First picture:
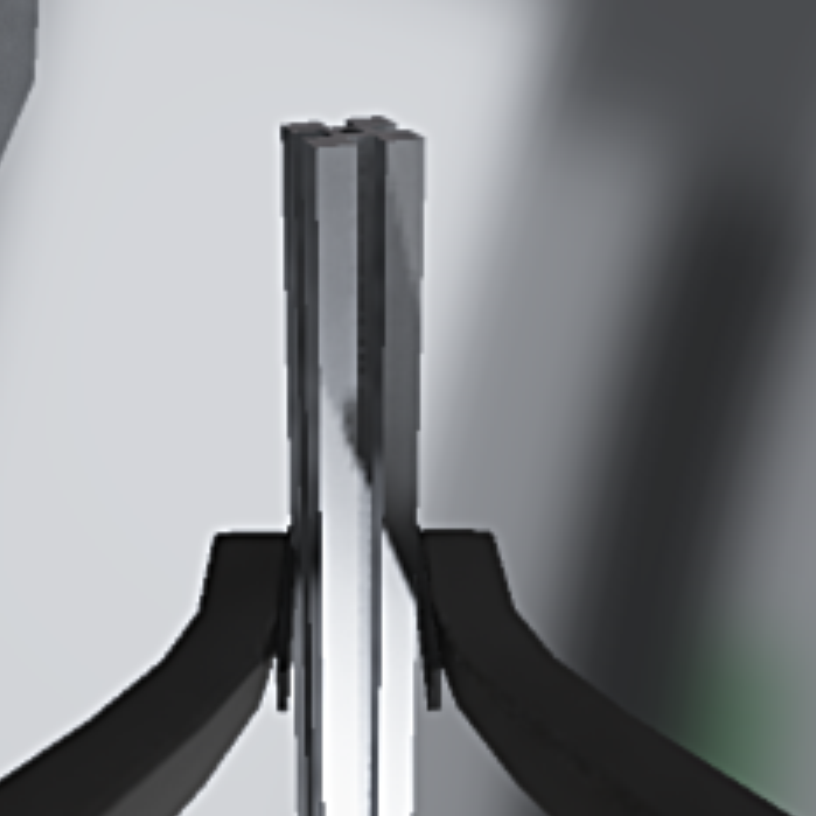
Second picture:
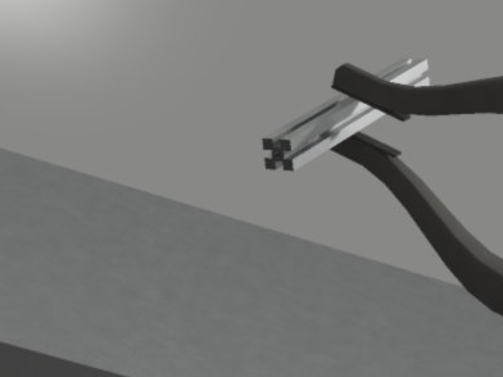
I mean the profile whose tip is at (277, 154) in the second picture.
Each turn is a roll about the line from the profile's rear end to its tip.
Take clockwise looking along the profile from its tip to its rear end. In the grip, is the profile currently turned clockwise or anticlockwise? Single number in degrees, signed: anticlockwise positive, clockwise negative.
20
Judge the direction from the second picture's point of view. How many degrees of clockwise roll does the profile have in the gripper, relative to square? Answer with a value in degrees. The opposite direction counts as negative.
-20
